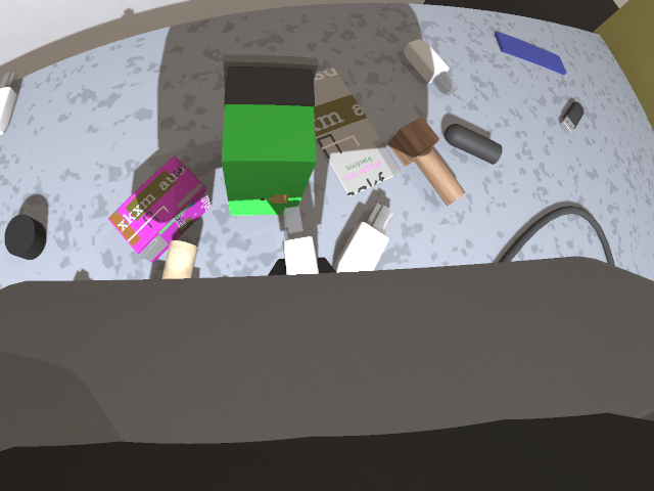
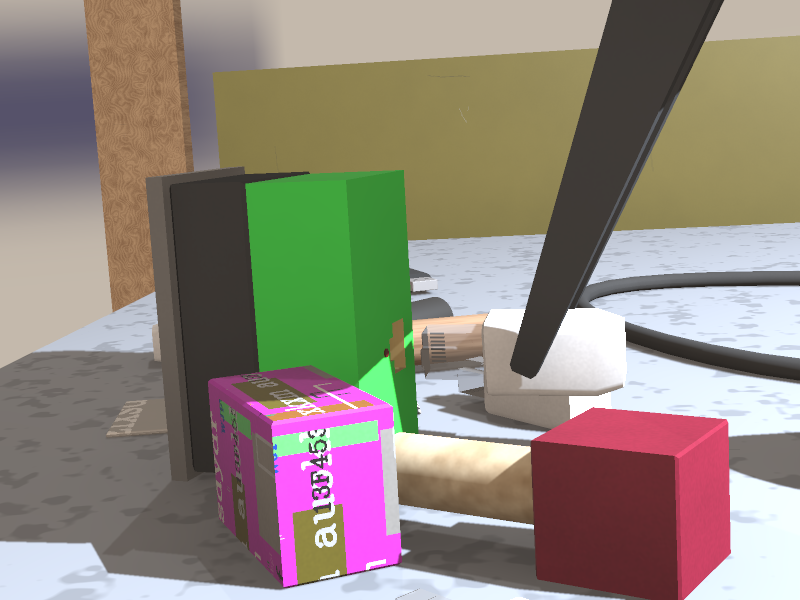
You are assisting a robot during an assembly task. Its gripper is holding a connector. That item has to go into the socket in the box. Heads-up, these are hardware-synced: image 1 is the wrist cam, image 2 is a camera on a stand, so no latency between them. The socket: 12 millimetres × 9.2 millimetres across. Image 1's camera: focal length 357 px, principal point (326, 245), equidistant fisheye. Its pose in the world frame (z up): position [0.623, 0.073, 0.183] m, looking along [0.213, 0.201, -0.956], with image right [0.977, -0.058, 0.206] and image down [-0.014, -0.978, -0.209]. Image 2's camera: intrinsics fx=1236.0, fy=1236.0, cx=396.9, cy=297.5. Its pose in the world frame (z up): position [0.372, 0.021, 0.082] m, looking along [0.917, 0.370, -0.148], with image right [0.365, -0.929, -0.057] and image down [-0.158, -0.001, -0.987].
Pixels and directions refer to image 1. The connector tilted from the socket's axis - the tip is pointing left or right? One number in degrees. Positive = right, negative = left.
-7
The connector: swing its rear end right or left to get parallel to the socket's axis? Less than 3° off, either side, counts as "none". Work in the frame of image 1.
left
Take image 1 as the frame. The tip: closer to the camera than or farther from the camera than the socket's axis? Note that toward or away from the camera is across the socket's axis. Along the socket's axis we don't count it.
farther
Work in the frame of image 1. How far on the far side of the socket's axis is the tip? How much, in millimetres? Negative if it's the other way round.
3.1
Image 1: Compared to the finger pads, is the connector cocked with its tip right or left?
left
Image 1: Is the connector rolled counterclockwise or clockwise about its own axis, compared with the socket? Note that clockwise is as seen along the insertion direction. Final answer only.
counterclockwise
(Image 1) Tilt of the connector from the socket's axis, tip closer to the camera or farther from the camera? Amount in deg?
closer, 1°
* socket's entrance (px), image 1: (280, 199)
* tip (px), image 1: (292, 210)
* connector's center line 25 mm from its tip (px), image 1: (301, 262)
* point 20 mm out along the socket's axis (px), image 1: (282, 241)
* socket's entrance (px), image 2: (399, 345)
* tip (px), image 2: (425, 351)
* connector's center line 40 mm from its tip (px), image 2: (595, 352)
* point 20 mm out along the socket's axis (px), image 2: (480, 347)
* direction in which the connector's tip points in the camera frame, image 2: [-0.97, 0.01, 0.25]
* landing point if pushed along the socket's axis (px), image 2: (408, 351)
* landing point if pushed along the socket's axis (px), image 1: (292, 200)
